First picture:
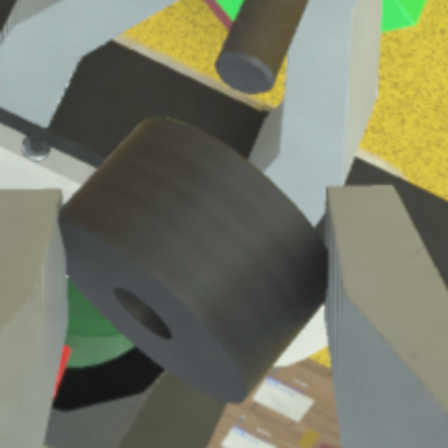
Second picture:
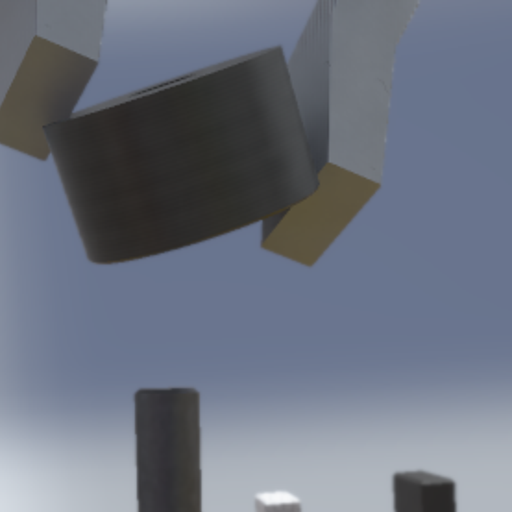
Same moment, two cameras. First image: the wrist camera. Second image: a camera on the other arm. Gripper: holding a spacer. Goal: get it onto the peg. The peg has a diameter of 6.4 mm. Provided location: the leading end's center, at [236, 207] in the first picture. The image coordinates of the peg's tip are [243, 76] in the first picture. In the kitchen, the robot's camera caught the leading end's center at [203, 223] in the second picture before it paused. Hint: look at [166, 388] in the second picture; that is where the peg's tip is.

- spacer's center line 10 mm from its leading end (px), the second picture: [172, 121]
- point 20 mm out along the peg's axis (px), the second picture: [161, 177]
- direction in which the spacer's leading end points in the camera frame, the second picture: [0.30, 0.89, 0.35]
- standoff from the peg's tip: 15.9 mm
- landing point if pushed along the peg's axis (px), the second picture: [206, 386]
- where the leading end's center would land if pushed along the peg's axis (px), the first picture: [288, 79]

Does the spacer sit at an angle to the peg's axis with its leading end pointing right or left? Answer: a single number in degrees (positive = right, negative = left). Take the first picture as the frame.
18

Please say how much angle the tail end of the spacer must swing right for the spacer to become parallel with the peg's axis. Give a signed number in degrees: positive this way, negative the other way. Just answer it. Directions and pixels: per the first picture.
18

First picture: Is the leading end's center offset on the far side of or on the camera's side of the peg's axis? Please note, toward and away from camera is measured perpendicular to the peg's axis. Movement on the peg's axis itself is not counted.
camera's side

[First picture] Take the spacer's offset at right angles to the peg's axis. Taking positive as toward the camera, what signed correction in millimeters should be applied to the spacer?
-2.5 mm

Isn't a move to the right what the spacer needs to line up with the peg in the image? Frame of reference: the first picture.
No

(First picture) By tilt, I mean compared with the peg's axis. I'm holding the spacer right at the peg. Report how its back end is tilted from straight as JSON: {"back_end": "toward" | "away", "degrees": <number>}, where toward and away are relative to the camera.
{"back_end": "away", "degrees": 11}

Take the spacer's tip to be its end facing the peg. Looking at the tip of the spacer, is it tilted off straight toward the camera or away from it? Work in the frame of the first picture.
Toward

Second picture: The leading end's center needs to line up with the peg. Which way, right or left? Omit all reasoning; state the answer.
left

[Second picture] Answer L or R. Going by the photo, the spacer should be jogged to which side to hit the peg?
L

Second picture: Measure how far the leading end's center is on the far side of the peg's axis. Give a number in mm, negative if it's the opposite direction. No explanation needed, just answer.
2.9

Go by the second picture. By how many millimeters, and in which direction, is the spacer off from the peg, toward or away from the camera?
2.9 mm away from the camera
